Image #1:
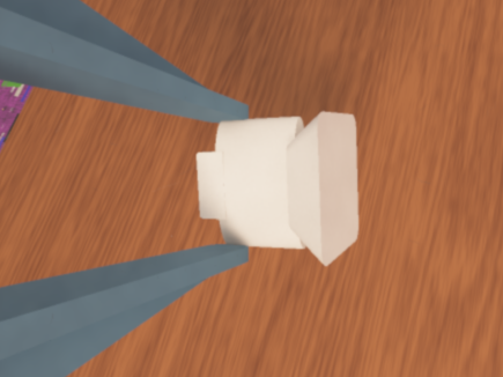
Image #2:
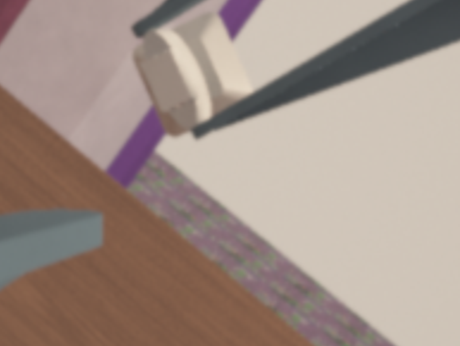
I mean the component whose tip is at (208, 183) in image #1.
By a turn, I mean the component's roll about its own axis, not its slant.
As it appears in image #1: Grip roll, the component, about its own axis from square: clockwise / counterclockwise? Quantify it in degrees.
counterclockwise, 6°
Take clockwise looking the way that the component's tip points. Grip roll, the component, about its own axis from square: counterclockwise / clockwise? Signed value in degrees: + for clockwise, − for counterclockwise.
-6
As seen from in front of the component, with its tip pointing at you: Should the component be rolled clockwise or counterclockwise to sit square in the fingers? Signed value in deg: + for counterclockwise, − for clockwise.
6
